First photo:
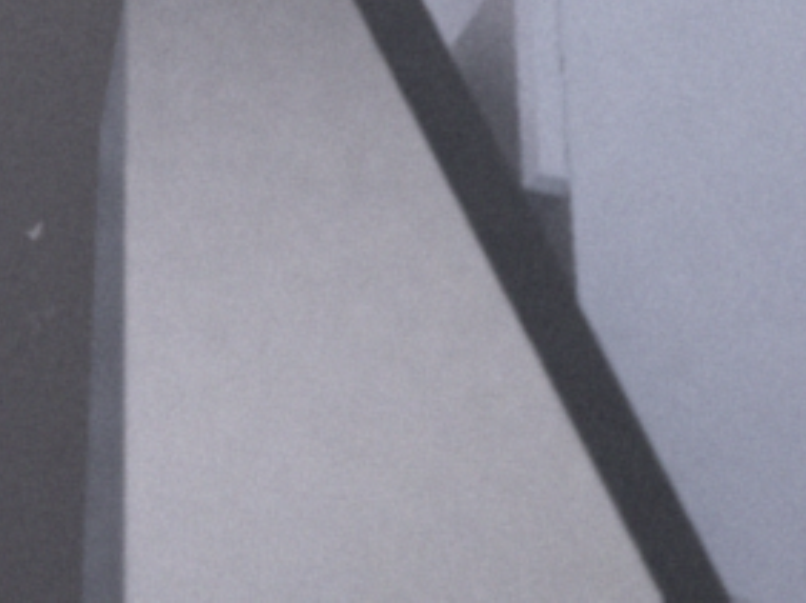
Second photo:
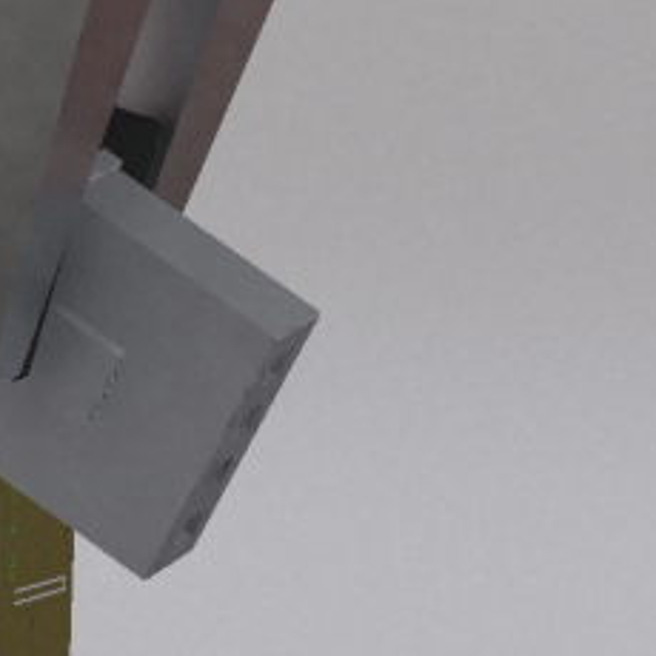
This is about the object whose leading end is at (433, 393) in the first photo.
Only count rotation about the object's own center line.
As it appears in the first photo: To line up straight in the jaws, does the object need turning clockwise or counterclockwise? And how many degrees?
counterclockwise, 15°
